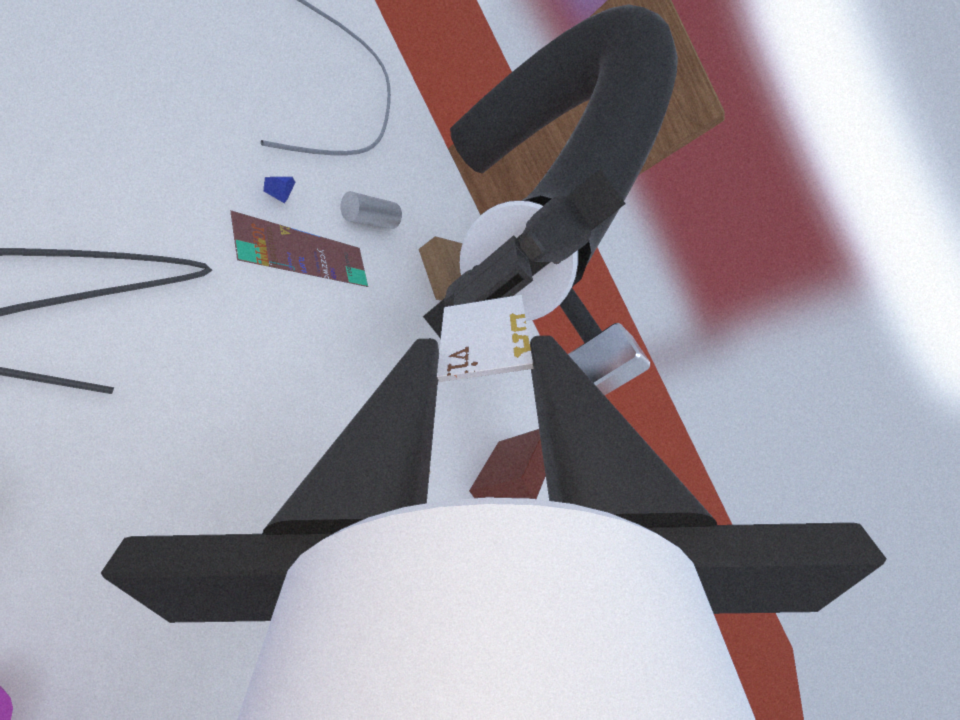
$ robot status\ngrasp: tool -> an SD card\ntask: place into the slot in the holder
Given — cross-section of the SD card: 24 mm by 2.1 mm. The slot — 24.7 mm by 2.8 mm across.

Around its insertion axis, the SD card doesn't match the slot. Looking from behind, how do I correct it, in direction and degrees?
Counter-clockwise by 32°
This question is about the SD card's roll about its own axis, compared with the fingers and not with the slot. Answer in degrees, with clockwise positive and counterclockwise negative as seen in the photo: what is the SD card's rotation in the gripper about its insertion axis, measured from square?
-9°
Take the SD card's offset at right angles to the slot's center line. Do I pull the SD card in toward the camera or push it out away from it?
Push it out away from the camera, 3 mm.
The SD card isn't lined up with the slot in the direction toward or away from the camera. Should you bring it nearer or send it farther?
Farther
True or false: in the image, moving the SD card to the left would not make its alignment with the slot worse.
False
